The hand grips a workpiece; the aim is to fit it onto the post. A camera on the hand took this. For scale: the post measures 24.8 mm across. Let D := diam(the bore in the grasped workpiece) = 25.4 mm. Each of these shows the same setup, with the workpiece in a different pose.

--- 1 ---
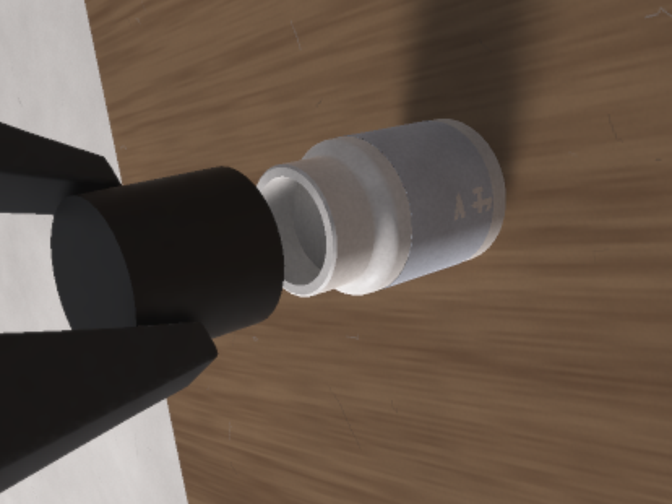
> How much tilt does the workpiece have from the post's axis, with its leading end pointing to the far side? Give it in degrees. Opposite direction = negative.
0.2
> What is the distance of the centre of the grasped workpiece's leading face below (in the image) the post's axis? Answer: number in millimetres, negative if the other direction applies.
0
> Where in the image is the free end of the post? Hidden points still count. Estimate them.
(289, 231)
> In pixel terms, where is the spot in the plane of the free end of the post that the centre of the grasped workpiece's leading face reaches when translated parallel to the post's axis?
(289, 231)

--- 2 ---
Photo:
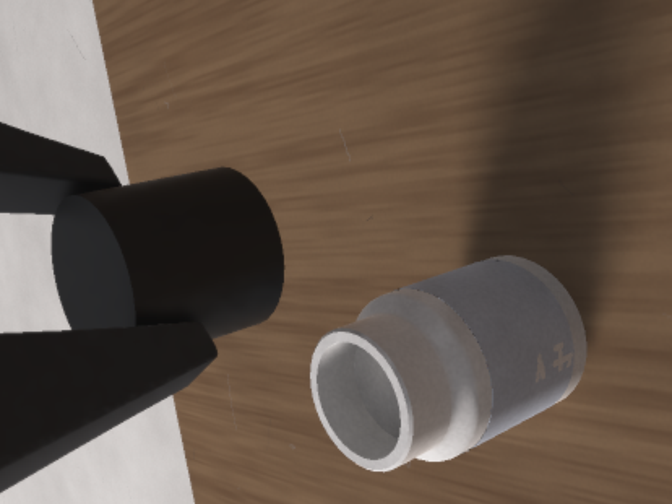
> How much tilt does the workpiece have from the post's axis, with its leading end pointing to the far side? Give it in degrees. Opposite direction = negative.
0.0
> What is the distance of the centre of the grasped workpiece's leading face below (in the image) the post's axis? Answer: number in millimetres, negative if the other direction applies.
-31
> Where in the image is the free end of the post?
(356, 400)
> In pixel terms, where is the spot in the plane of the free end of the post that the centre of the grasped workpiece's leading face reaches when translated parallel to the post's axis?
(264, 239)

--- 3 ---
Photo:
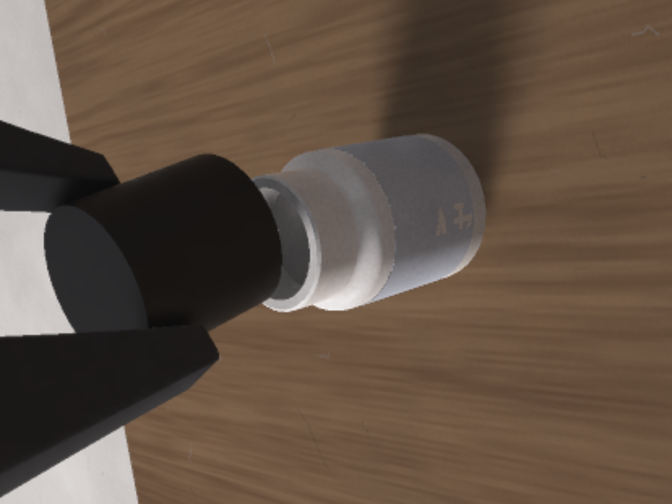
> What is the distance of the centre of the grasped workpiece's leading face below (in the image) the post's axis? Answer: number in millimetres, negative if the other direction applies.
-4
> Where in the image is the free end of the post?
(270, 244)
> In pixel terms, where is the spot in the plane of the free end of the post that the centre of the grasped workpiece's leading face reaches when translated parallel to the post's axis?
(256, 224)
